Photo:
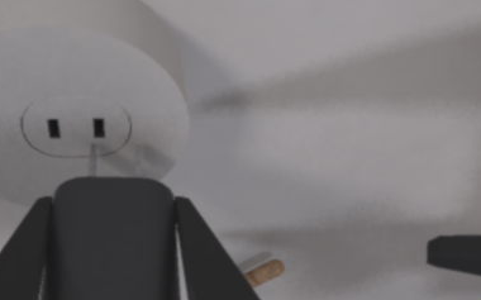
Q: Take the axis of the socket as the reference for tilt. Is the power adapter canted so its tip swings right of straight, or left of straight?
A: Right
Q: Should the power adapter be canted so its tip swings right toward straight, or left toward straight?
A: Left
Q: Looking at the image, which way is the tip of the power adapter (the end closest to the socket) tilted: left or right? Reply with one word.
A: right
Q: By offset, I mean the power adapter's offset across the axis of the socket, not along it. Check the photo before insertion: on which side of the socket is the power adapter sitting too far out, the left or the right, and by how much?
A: The right, 11.4 mm
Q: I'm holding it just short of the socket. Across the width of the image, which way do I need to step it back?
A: To the left.
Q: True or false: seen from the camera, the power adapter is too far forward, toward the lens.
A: False
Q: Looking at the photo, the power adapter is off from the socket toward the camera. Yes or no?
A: No
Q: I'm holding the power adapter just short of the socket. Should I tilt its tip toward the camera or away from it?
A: Toward the camera.
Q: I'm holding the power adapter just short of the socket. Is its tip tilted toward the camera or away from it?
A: Away from the camera.
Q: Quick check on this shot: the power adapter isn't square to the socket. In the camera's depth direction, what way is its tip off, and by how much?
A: Away from the camera, 4°
